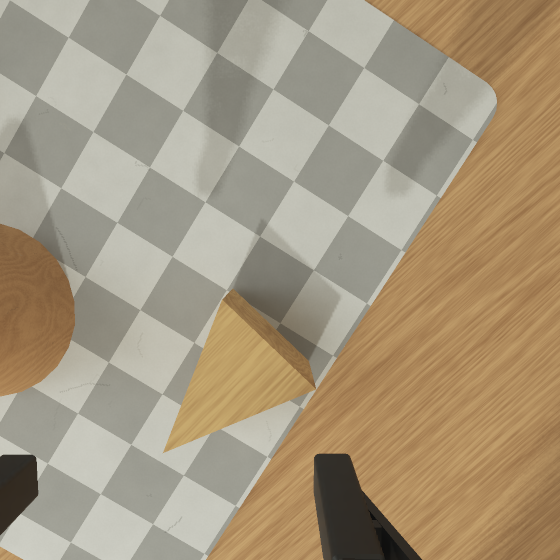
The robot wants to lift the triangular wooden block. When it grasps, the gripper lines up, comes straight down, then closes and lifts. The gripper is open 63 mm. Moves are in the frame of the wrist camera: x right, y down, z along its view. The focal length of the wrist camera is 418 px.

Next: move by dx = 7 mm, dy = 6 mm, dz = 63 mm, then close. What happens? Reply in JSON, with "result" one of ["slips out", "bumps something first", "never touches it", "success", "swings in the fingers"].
{"result": "success"}

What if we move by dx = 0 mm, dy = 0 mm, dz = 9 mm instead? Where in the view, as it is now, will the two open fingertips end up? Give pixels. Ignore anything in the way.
(60, 457) and (310, 457)
